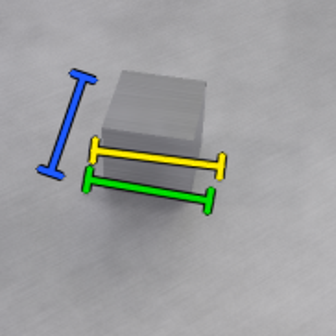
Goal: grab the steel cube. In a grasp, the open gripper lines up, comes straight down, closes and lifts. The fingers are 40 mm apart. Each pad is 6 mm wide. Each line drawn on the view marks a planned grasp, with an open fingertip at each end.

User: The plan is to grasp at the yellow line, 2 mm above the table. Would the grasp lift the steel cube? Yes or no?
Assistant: Yes
